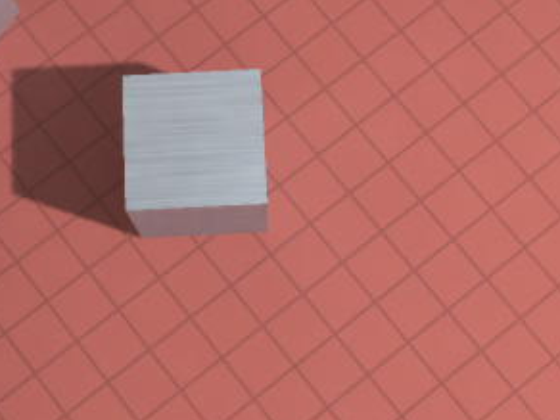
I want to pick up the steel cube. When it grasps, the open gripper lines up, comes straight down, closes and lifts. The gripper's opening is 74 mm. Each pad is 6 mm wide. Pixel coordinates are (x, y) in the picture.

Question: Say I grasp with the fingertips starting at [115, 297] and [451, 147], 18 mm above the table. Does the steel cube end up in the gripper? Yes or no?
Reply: No
